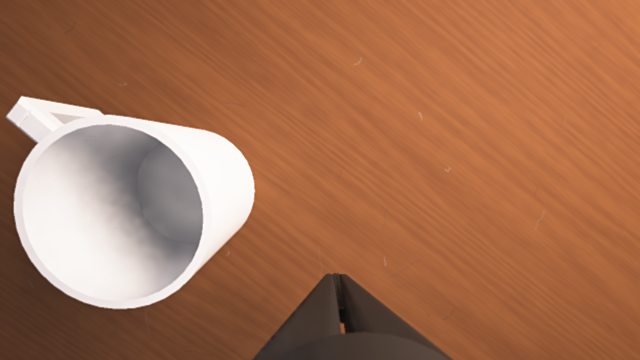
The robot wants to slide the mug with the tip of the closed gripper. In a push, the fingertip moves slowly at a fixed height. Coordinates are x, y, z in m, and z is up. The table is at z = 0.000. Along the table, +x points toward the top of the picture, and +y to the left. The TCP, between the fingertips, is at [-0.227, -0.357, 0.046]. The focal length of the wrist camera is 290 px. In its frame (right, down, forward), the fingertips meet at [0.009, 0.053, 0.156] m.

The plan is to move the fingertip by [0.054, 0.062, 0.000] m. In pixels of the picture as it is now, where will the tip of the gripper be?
[215, 179]

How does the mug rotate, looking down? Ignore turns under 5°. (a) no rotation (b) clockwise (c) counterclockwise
c
